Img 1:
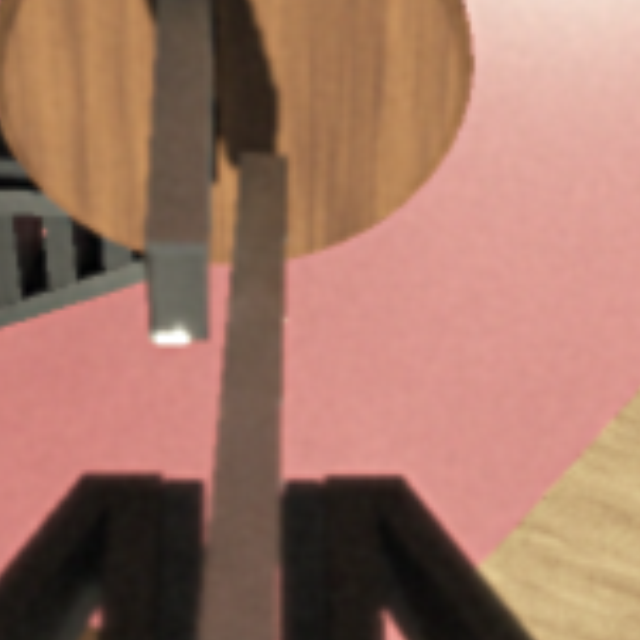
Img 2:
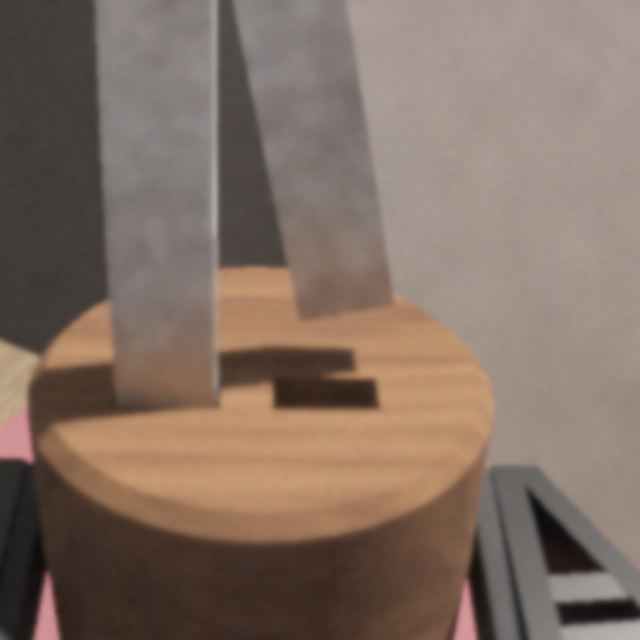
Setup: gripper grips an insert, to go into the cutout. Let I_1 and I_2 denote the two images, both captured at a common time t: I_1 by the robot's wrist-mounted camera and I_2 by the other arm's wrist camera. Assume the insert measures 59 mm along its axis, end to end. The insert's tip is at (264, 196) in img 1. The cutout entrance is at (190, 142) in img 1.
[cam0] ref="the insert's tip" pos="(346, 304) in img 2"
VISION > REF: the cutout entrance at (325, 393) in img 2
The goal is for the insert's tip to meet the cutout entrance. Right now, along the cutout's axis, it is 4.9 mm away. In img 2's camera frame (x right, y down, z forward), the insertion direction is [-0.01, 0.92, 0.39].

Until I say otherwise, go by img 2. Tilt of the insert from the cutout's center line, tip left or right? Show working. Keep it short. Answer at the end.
Tip at (346, 304)
20 mm back along its center line: (305, 76)
If it were straight, that would be at (358, 68)
The difference has a component of 52.5 px left
At about 13.55 px/mm, that's 52.5 / 13.55 = 3.9 mm
Its tail end leans asin(3.9 / 20) = 11° that way, so its tip points right
Final answer: right
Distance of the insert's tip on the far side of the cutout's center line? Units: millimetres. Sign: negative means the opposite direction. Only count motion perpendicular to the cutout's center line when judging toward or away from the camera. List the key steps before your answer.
Img 2: tip at (346, 304), cutout at (325, 393)
Img 1: tip at (264, 196), cutout at (190, 142)
Let g be the gap along the axis, d the offset away from img 2's camera, and s the offset to the right in img 2
s ≈ 1.3 mm
In img 2 it looks 7.4 mm out along the axis: 0.82 g + 0.57 d - 0.01 s = 7.4
In img 1 it looks 5.8 mm across the axis (right is positive): 1.0 d - 0.04 s = 5.8
Solving: g = 5.0 mm, d = 5.9 mm
Final answer: +5.9
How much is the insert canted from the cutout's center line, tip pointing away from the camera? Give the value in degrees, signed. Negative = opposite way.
+4
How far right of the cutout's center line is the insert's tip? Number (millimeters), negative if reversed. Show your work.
Tip at (346, 304), cutout at (325, 393)
Gap along the axis ≈ 4.9 mm
Pushed straight in, it lands at (343, 354)
Its miss has a component of 15.8 px right
Scale that way ≈ 12.27 px/mm
Offset = 15.8 / 12.27 = 1.3 mm
Final answer: +1.3
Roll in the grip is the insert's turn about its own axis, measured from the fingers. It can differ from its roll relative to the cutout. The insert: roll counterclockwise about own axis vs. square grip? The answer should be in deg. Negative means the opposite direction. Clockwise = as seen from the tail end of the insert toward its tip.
0
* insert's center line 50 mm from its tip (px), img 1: (241, 604)
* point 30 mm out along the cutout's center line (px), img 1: (185, 405)
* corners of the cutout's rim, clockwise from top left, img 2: (272, 377), (376, 378), (380, 410), (272, 409)
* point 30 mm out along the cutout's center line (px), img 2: (342, 22)
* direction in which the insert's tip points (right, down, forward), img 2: [0.19, 0.89, 0.42]
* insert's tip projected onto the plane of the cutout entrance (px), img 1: (262, 159)
